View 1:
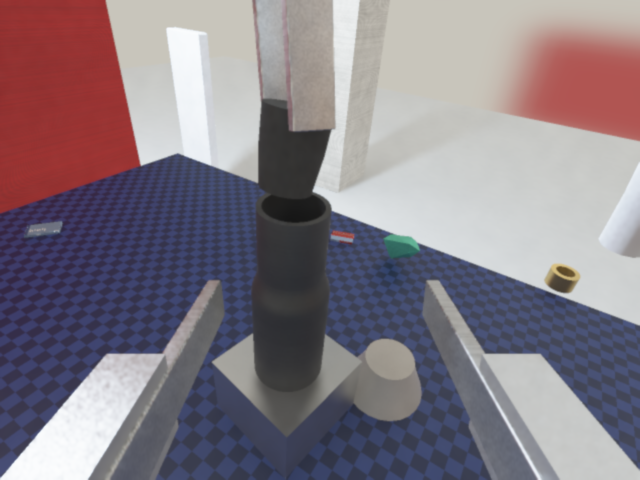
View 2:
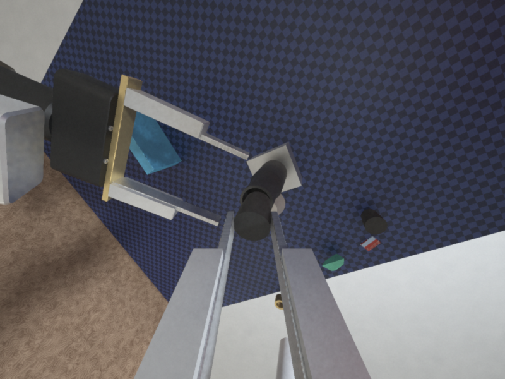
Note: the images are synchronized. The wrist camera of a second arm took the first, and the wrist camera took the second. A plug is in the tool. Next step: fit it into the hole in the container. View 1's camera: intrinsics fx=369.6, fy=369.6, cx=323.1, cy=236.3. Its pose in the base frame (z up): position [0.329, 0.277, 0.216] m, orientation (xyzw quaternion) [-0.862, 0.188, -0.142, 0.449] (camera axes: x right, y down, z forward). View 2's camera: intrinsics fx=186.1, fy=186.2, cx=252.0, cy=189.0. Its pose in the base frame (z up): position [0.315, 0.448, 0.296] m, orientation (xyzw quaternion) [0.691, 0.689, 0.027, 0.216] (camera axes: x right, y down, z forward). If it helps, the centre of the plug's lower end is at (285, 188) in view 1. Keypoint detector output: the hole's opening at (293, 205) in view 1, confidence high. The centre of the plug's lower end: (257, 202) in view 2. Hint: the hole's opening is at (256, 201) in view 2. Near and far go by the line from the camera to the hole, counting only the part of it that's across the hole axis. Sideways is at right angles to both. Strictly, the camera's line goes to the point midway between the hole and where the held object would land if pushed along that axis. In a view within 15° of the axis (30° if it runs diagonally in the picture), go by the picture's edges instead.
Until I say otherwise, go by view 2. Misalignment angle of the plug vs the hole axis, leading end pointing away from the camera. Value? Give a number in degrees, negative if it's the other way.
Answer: -6.7
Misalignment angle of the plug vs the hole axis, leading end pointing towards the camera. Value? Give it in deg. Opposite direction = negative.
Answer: 6.7
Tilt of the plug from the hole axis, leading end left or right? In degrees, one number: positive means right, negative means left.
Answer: -9.0
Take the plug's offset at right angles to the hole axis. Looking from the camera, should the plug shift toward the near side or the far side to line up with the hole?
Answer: Far side
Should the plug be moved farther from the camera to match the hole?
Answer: Yes
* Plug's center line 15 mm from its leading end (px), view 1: (291, 154)
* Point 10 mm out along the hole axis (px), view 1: (294, 184)
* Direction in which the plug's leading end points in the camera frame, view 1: [-0.20, 0.89, 0.42]
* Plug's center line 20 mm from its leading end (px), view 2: (254, 215)
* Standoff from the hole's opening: 7 mm
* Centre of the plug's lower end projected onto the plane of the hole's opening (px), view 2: (259, 199)
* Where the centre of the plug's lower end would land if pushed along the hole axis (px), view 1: (285, 202)
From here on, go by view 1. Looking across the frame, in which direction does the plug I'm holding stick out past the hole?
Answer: To the left.
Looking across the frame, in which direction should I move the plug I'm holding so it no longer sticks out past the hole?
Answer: To the right.
